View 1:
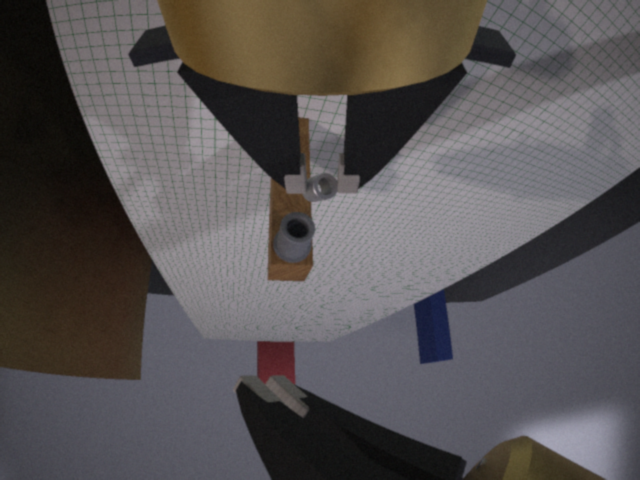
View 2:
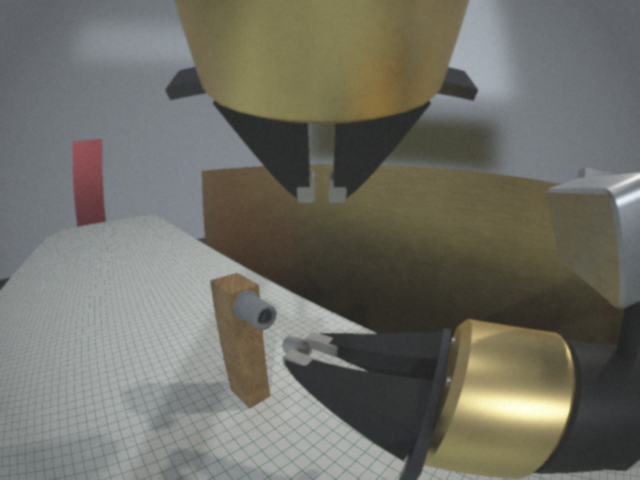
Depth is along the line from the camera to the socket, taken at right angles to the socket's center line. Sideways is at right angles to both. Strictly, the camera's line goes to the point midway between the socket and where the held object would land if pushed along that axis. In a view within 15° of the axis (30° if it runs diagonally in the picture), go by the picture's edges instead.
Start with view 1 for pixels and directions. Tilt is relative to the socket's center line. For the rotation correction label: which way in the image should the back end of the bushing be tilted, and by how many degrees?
Left, 17°

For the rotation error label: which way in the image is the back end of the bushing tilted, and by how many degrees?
Right, 17°

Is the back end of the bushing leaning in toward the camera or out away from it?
toward

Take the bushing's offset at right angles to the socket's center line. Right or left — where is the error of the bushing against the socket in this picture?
Right

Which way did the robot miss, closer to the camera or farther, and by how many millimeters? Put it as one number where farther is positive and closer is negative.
+7.1 mm

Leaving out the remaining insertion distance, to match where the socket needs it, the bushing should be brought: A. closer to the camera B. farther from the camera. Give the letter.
A
